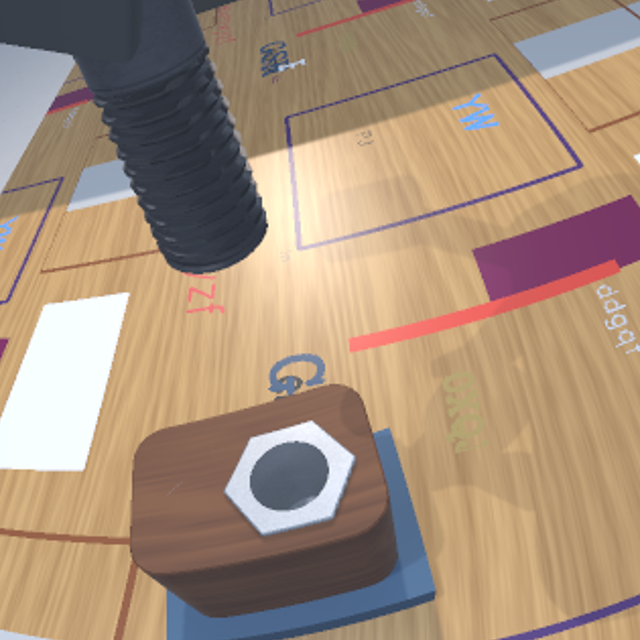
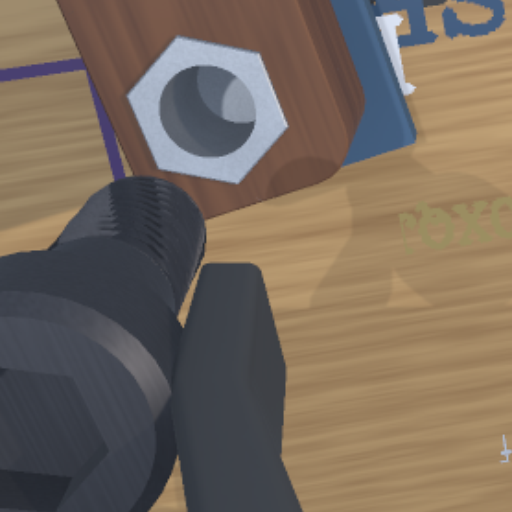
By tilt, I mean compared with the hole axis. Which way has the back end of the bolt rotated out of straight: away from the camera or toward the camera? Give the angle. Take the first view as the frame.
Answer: Away from the camera, 4°

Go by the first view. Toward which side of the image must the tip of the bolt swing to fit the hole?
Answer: Right

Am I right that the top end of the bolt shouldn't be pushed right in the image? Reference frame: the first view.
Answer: Yes

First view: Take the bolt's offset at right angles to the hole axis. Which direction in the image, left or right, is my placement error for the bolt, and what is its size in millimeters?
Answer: Right, 6.4 mm

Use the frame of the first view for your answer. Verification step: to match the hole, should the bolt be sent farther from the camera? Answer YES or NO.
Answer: NO
